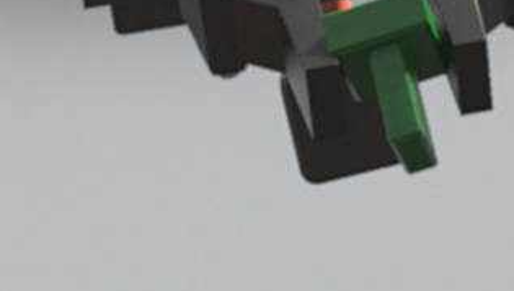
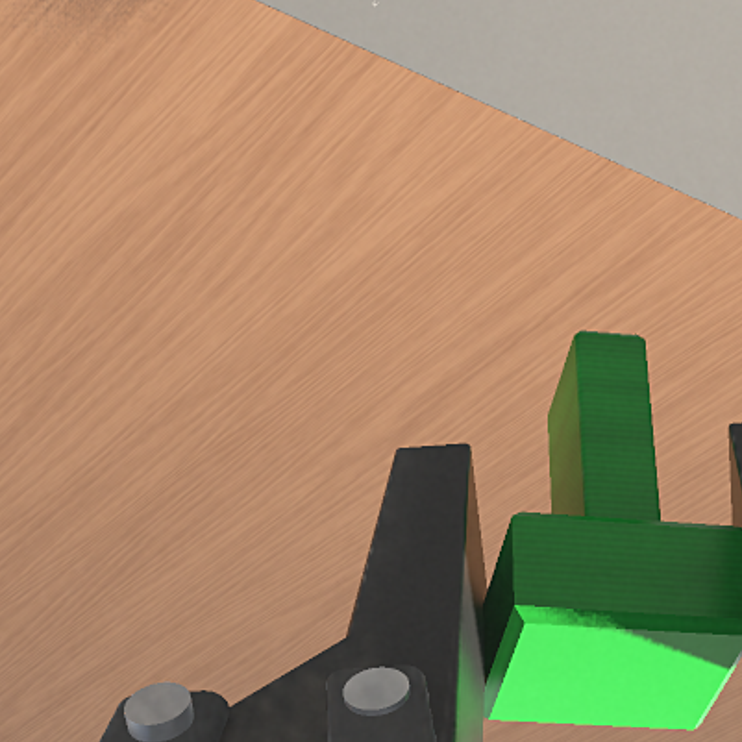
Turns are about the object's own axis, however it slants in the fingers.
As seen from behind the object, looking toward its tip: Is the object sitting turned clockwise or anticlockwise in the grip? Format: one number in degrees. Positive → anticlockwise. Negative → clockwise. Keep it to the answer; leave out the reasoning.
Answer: -14
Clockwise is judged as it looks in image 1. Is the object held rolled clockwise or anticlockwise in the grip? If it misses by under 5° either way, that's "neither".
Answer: anticlockwise
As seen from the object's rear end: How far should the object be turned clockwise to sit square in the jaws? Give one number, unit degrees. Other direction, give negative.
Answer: -14
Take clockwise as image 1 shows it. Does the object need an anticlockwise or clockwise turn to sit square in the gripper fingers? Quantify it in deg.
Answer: clockwise, 14°
